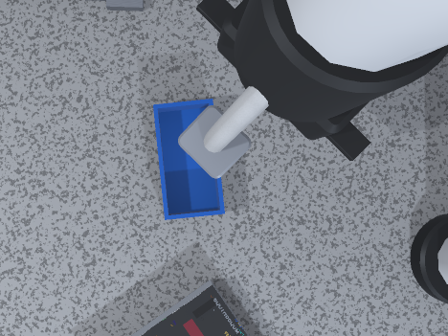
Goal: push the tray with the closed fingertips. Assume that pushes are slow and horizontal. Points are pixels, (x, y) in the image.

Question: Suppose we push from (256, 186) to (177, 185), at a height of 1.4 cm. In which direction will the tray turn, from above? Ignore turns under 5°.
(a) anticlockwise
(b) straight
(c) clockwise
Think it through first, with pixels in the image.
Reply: In the image, it goes mostly left.
The center of mass is at (188, 160).
The push's line passes below the center of mass.
Pushing left, below the center of mass, turns it clockwise.
Answer: c
